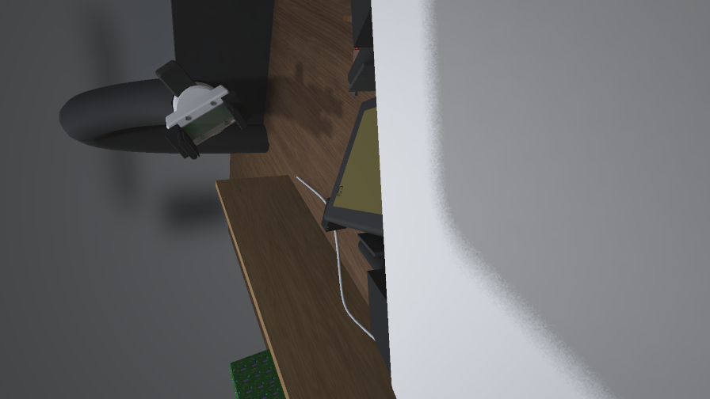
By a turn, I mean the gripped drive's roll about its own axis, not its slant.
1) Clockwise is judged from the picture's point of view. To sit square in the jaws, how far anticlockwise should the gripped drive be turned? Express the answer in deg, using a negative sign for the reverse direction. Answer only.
25
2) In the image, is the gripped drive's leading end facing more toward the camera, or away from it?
away
